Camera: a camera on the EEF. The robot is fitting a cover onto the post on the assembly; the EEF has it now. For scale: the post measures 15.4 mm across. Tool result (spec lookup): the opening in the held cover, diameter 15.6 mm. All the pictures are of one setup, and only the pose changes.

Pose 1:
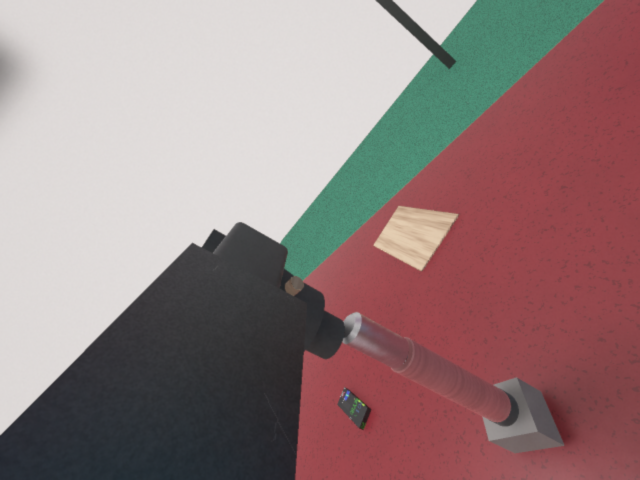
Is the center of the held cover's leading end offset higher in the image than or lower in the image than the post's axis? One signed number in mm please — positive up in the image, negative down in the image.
-8.3

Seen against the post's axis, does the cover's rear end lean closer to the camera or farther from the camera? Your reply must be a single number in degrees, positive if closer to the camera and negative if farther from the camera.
3

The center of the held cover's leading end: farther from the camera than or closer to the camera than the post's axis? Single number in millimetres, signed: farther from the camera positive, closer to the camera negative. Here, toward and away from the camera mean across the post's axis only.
5.3

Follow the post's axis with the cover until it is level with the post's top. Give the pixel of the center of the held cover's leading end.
[335, 340]

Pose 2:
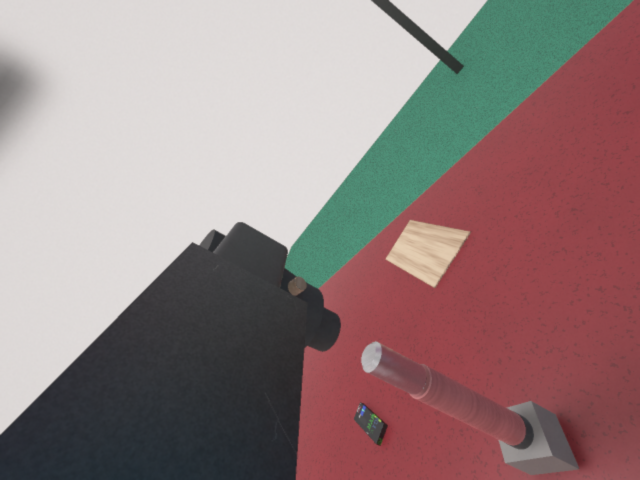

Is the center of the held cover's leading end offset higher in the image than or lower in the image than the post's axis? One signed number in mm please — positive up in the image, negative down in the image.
1.1

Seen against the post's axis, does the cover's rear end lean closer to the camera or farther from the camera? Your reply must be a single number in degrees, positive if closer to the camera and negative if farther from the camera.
13

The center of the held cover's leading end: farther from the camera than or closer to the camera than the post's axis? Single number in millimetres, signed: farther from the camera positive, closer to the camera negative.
4.1

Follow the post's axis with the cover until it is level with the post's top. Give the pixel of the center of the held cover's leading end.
[365, 351]

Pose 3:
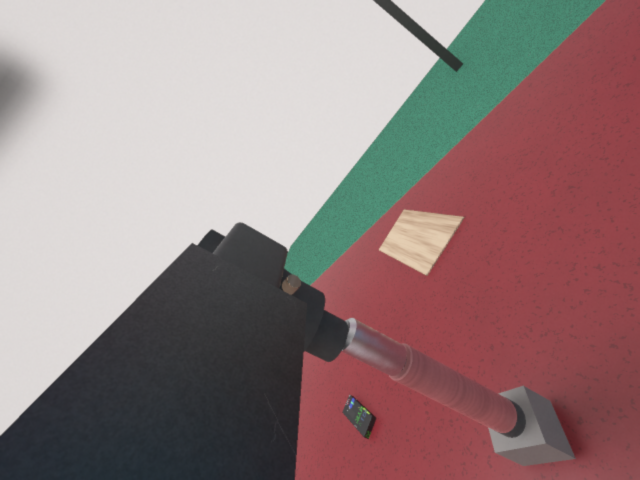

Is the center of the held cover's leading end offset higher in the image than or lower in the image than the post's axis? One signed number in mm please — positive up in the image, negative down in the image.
-4.7

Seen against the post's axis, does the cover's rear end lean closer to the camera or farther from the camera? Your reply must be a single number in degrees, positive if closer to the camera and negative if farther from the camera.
0

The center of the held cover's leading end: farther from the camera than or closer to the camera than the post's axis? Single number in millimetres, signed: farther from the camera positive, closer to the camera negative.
2.2

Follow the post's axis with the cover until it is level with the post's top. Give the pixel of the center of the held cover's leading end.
[336, 340]

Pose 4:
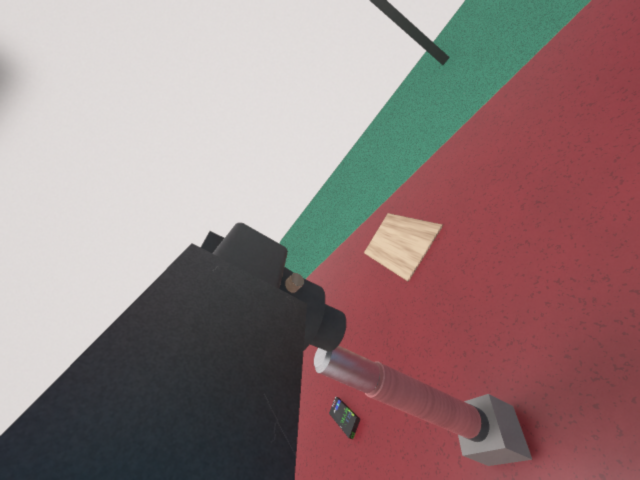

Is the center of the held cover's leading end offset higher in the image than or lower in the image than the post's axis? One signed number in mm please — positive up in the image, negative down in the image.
12.8

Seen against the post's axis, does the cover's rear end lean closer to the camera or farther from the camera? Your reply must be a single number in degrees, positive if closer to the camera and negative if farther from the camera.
4

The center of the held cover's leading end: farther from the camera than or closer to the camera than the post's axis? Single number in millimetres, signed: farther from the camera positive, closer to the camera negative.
-6.7

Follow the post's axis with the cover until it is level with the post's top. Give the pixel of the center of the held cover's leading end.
[336, 331]
